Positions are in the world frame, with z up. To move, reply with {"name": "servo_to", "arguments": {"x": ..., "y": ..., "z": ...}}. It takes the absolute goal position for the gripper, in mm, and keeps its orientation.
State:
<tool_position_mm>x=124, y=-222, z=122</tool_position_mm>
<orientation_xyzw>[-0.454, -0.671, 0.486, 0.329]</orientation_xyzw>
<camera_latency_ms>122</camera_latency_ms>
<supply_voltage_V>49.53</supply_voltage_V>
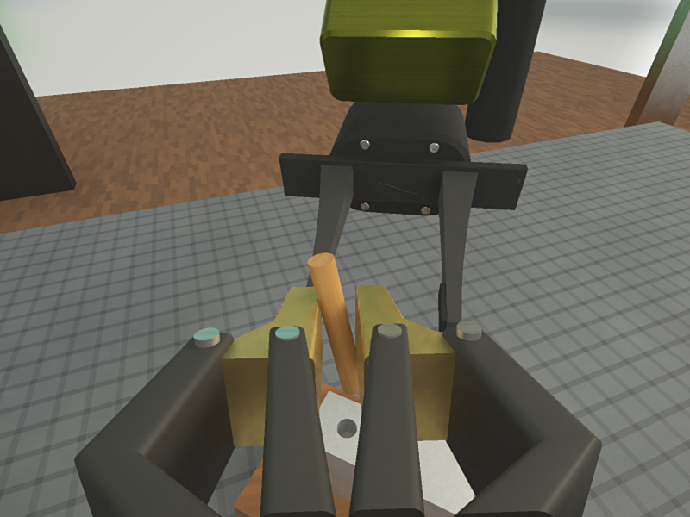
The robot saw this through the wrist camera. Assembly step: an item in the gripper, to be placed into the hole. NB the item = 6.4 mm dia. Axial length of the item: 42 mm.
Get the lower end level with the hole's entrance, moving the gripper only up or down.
{"name": "servo_to", "arguments": {"x": 124, "y": -222, "z": 83}}
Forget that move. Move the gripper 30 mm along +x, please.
{"name": "servo_to", "arguments": {"x": 154, "y": -222, "z": 122}}
